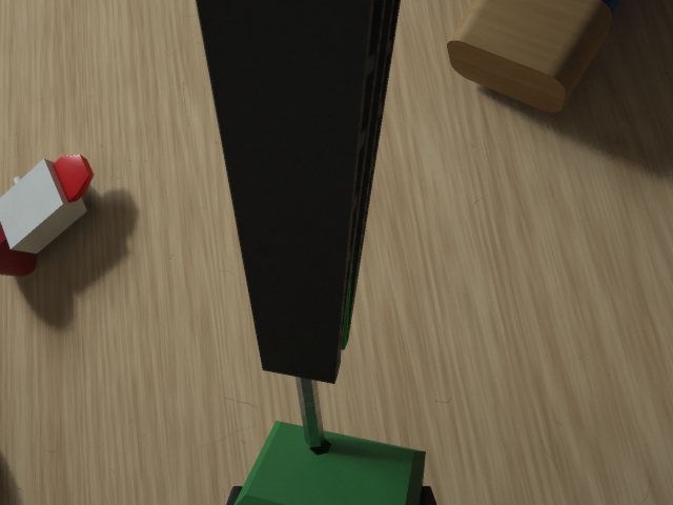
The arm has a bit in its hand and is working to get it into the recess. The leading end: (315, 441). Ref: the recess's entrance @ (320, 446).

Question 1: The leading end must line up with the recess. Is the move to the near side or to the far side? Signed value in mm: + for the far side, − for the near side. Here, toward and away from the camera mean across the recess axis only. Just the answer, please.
-0.7

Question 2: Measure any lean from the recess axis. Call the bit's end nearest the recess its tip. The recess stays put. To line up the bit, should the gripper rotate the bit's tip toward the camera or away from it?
Rotate the tip 3° away from the camera.

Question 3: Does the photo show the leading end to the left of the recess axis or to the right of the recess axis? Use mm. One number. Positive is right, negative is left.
-1.0

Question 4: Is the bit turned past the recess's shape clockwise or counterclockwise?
clockwise

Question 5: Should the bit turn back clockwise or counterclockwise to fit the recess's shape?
counterclockwise
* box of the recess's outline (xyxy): [310, 437, 330, 455]
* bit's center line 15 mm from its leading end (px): (306, 383)
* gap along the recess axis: 0.8 mm
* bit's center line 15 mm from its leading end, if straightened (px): (311, 385)
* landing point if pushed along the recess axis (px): (315, 443)
